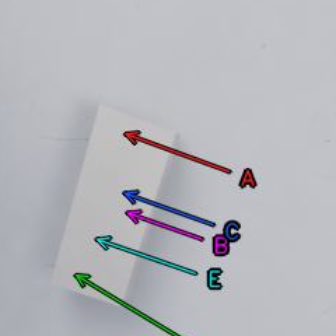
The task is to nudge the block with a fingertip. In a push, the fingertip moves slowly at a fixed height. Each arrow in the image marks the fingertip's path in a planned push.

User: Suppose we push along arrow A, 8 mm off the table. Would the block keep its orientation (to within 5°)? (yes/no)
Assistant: no
